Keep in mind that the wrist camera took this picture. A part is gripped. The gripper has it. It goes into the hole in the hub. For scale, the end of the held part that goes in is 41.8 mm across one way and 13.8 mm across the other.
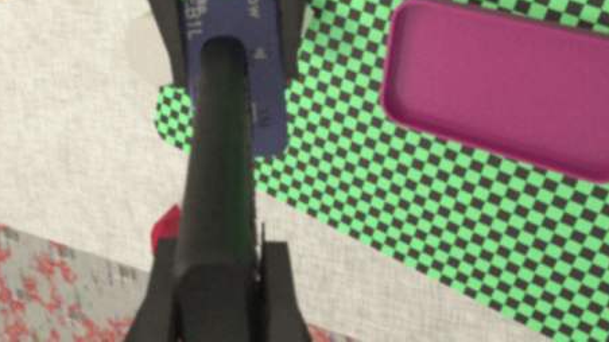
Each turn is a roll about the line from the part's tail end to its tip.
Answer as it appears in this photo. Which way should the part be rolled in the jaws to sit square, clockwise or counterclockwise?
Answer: Clockwise
